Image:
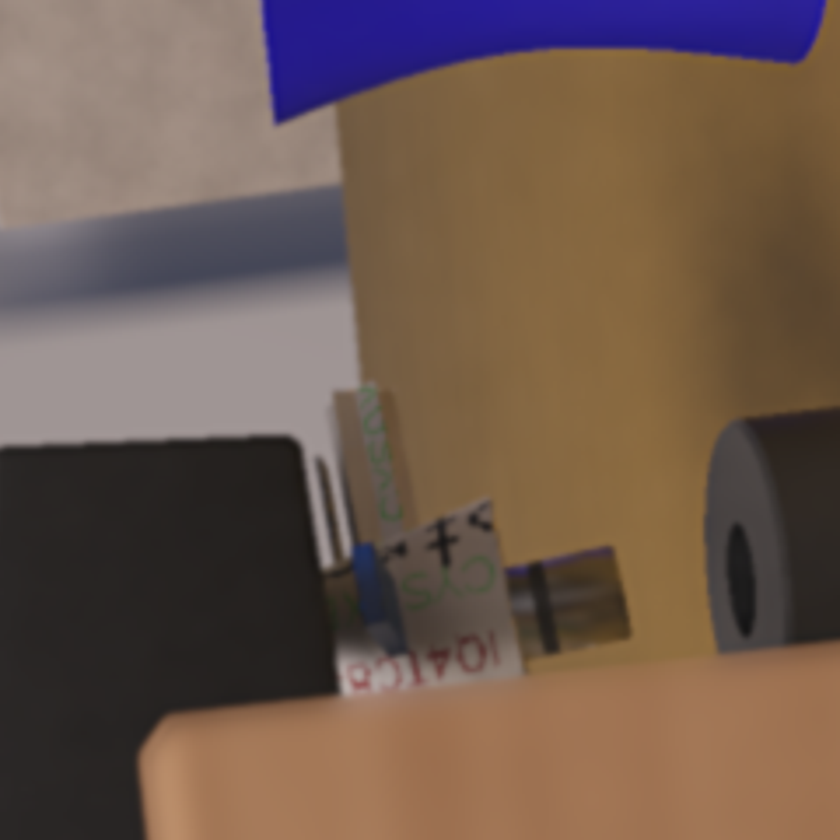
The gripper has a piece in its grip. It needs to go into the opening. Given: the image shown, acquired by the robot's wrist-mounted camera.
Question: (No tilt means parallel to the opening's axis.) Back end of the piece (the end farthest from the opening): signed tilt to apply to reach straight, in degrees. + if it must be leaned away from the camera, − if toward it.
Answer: -8°

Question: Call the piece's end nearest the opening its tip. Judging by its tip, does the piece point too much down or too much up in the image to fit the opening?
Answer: up
